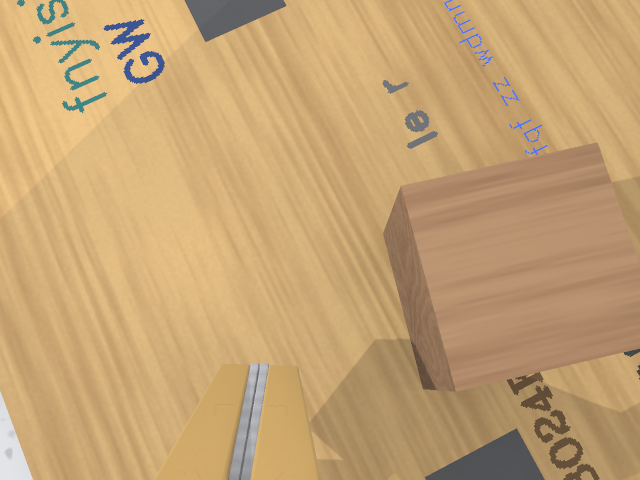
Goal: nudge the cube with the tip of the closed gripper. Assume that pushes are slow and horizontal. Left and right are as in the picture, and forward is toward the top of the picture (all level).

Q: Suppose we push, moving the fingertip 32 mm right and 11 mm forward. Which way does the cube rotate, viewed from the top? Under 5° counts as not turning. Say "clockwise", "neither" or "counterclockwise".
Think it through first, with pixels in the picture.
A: The push goes from [261, 404] to [468, 332].
In the picture, it goes mostly right.
The center of mass is at [501, 278].
The push's line passes below the center of mass.
Pushing right, below the center of mass, turns it counterclockwise.
Answer: counterclockwise
